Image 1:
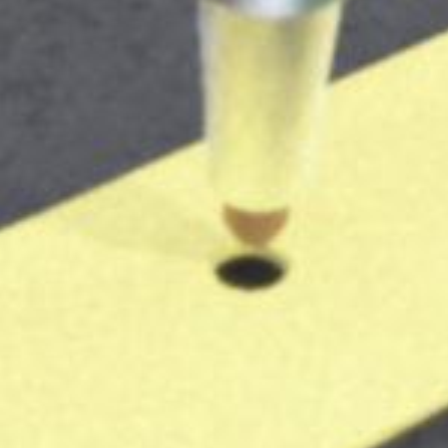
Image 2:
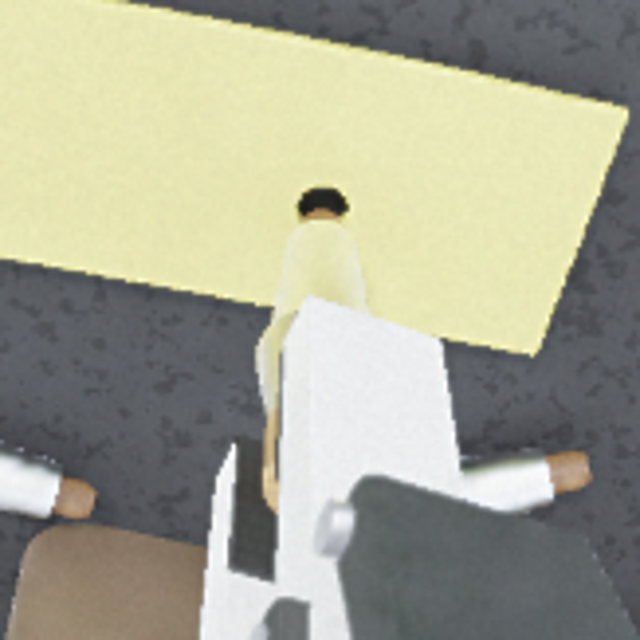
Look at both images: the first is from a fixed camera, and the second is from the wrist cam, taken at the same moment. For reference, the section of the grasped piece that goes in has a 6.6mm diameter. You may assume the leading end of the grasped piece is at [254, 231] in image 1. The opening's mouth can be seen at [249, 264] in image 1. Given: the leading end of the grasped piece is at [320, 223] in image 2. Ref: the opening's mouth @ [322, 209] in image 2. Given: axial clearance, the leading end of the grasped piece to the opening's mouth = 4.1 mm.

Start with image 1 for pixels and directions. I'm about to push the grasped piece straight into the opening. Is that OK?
Yes. It's lined up and straight, so guide it straight in.
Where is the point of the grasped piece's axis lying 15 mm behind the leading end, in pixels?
[262, 109]
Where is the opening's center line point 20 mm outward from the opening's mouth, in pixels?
[259, 102]
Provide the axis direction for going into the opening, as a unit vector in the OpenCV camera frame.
[-0.10, 0.85, 0.52]
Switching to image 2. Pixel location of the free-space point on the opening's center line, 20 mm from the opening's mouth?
[322, 288]
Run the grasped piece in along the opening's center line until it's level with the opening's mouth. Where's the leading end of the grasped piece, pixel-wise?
[320, 208]
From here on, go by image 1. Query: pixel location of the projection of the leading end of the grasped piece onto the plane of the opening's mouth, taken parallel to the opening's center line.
[252, 263]
